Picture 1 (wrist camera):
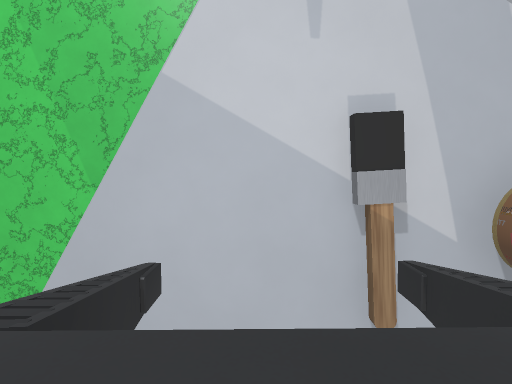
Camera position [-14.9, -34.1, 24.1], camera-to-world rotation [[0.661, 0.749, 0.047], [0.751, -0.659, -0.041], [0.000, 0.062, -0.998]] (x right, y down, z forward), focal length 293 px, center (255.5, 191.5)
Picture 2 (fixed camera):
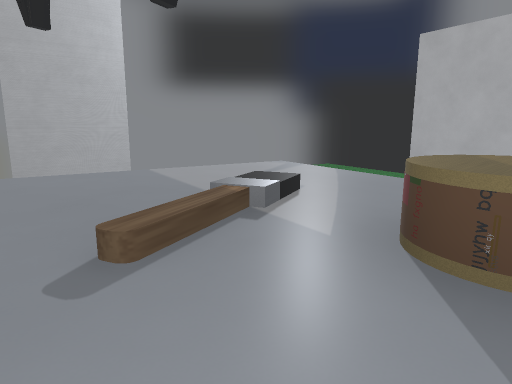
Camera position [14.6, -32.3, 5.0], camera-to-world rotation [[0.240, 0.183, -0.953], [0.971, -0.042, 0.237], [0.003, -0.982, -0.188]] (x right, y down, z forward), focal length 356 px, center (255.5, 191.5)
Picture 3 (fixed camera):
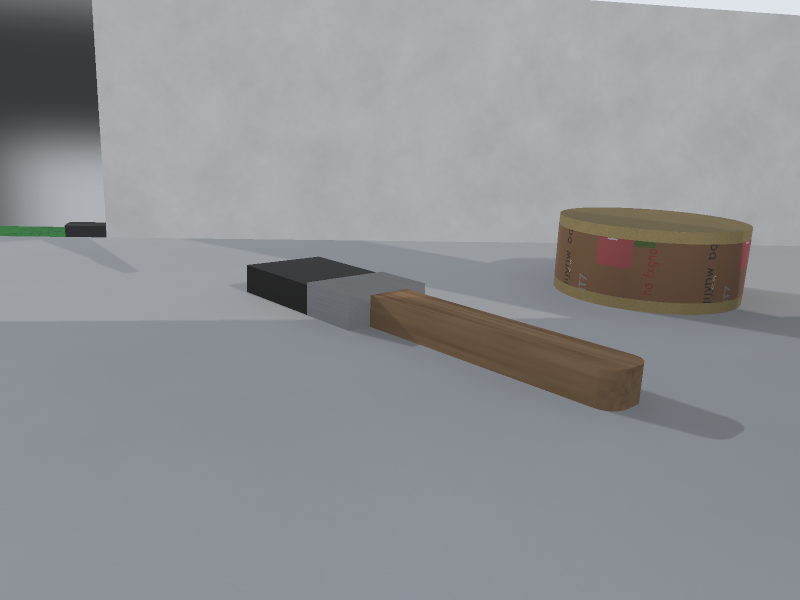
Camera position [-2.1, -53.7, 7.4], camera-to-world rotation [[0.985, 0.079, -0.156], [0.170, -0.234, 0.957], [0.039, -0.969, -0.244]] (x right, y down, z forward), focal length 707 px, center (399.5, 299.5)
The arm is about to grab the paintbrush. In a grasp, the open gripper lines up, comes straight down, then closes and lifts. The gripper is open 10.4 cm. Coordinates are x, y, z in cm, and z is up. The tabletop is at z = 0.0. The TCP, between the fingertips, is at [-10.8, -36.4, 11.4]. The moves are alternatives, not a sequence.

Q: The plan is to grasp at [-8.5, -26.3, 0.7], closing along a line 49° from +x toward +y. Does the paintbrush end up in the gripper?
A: Yes

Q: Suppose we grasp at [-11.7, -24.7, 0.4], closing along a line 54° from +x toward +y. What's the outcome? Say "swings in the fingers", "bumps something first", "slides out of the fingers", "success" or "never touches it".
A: success

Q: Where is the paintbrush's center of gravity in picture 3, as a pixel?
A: [391, 307]
